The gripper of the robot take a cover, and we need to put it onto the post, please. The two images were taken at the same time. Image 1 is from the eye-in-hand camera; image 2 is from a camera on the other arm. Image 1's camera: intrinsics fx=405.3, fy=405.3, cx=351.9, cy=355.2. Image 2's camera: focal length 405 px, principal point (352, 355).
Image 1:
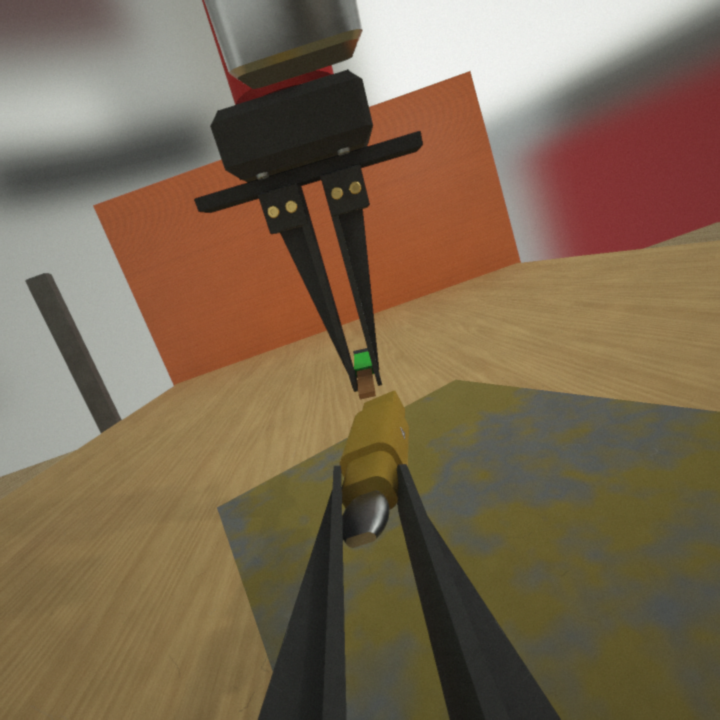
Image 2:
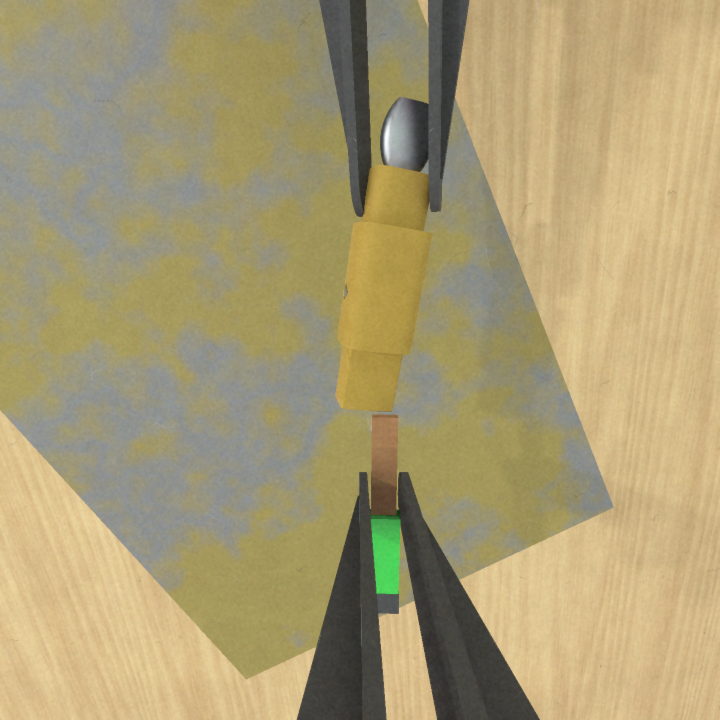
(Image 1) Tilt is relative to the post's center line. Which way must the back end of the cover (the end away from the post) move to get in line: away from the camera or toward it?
Away from the camera
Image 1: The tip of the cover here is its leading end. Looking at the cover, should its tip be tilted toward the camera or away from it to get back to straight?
toward
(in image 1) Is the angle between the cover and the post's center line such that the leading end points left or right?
Right
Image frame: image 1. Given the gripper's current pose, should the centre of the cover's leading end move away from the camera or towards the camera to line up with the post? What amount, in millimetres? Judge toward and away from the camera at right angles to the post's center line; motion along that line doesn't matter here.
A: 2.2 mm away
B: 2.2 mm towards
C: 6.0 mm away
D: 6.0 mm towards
D
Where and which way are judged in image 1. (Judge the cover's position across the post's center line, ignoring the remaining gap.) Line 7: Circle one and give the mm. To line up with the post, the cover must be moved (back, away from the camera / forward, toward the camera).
Forward, toward the camera, 6.0 mm
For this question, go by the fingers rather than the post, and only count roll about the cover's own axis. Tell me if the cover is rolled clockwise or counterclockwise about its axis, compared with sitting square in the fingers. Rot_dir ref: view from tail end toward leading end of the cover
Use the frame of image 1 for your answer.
Counterclockwise
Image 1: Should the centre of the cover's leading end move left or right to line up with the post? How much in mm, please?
Left, 6.9 mm
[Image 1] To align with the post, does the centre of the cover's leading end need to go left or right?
Left
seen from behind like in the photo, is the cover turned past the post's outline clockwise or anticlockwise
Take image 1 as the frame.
anticlockwise
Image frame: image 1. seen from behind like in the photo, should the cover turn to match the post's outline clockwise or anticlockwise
clockwise
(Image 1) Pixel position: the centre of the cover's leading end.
(384, 406)
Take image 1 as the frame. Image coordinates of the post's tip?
(367, 395)
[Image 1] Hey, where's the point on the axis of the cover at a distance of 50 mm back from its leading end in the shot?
(373, 467)
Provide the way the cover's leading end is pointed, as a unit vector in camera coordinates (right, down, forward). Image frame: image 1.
[0.15, -0.29, 0.95]
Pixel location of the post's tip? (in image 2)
(384, 416)
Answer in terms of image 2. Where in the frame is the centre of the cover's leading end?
(363, 404)
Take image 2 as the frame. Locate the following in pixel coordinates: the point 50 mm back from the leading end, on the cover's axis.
(390, 236)
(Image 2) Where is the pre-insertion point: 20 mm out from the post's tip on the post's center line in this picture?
(386, 348)
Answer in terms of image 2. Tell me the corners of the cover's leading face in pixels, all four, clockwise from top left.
(334, 395), (382, 399), (392, 412), (340, 409)
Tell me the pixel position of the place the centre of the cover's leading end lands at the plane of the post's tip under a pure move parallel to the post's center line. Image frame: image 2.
(363, 408)
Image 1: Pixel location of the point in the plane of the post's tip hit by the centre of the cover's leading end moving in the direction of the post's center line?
(384, 405)
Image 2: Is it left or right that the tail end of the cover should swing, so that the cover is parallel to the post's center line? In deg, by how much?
Left, 9°
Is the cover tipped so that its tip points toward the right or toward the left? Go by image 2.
Its tip points toward the left.
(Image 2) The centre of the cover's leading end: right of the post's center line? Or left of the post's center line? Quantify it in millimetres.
Left, 6.6 mm
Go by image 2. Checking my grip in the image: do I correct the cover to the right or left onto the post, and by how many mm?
Right, 6.6 mm
